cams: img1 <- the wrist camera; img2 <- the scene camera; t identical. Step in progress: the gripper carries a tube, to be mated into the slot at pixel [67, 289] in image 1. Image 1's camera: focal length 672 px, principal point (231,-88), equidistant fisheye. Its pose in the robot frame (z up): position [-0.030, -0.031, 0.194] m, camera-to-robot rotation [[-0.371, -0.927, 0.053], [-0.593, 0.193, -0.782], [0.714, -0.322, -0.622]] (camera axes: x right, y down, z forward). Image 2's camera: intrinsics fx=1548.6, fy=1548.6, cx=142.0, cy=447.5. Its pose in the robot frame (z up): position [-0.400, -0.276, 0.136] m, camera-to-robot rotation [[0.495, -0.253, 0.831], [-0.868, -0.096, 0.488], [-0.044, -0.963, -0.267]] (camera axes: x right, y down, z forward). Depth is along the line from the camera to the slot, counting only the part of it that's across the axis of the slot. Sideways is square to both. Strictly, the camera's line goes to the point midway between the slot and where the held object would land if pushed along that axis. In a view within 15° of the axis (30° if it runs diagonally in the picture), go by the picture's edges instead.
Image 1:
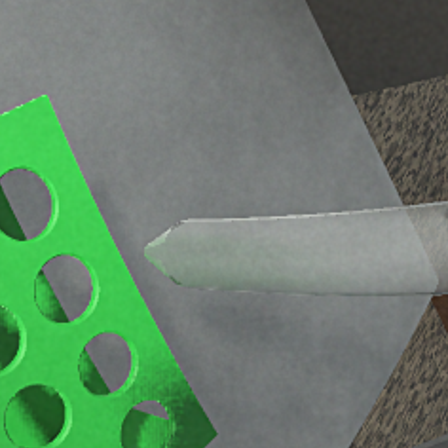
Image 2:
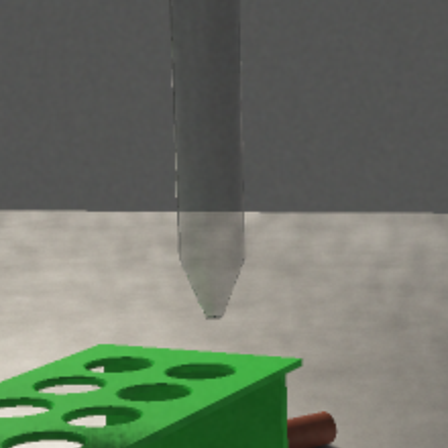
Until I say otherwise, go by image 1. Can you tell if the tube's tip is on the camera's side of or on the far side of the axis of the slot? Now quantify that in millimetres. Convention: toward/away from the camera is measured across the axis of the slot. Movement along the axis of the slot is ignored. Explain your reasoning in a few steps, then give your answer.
Image 1: leading end at (150,251), slot at (67,289)
Image 2: leading end at (214,317), slot at (154,392)
Let g be the gap along the axis, d the offset away from image 1's camera, and s the offset downward in image 1
s ≈ -11.9 mm
In image 1 it looks 17.0 mm out along the axis: 0.54 g + 0.84 d + 0.05 s = 17.0
In image 2 it looks 16.6 mm out along the axis: 0.97 g - 0.22 d - 0.09 s = 16.6
Solving: g = 18.1 mm, d = 9.3 mm
Final answer: far side, 9.3 mm
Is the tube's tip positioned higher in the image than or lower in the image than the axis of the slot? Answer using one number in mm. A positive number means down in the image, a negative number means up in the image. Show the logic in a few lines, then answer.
Leading end at (150,251), slot at (67,289)
Gap along the axis ≈ 18.0 mm
Pushed straight in, it lands at (104,248)
Its miss has a component of 46.7 px up in the image
Scale that way ≈ 3.93 px/mm
Offset = 46.7 / 3.93 = 11.9 mm
Final answer: -11.9
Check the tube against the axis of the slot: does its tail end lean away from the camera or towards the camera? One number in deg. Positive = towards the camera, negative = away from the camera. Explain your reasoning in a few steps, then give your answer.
If it were straight, the tube would be seen about 39° from end-on
It's seen about 38° from end-on
Its tail end leans 39 - 38 = 1° towards the camera, so its leading end points away from the camera
Final answer: 1
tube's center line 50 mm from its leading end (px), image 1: (326,254)
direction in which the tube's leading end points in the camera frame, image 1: [-0.70, 0.33, 0.63]
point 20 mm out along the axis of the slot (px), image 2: (150,308)
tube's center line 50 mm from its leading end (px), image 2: (207,95)
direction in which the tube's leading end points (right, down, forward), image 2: [0.04, 0.97, 0.25]
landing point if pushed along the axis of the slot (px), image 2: (216,393)
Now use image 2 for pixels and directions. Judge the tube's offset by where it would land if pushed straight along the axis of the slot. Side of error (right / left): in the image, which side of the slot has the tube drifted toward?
Right
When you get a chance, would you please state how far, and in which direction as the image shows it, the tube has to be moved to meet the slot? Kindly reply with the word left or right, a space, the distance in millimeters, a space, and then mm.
left 14.6 mm
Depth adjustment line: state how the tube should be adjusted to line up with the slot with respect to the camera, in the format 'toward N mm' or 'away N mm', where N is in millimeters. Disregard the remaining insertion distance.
away 3.9 mm
